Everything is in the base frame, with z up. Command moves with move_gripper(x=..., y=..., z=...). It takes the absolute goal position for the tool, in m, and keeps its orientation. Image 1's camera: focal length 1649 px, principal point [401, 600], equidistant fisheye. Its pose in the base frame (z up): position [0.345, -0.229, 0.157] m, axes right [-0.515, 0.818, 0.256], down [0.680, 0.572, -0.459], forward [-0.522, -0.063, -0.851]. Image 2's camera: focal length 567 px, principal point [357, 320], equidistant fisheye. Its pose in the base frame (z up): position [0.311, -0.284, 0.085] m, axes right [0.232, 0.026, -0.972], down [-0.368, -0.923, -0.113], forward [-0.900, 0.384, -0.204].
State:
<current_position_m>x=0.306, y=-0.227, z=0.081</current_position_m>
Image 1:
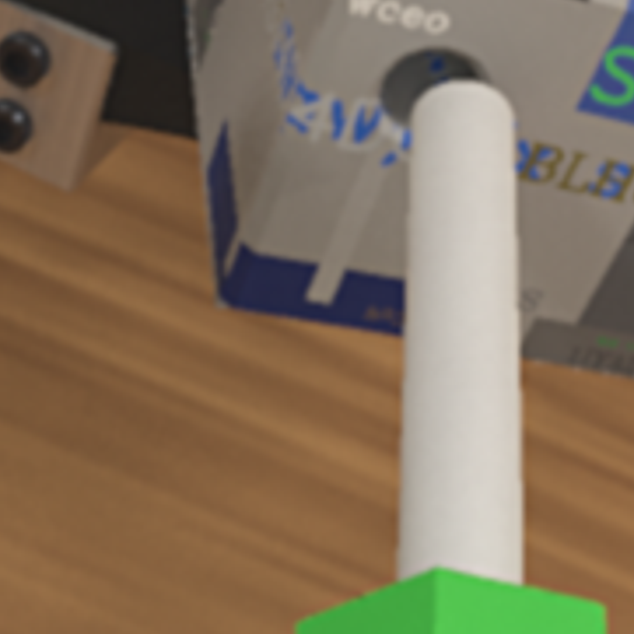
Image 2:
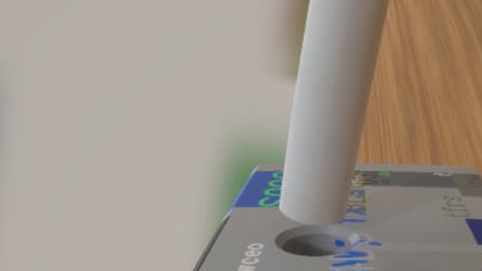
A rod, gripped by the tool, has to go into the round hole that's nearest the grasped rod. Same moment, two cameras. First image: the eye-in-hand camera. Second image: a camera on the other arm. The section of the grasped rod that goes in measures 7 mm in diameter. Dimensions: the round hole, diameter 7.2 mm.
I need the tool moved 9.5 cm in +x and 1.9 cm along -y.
move_gripper(x=0.401, y=-0.246, z=0.081)
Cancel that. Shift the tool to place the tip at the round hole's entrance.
move_gripper(x=0.305, y=-0.230, z=0.080)
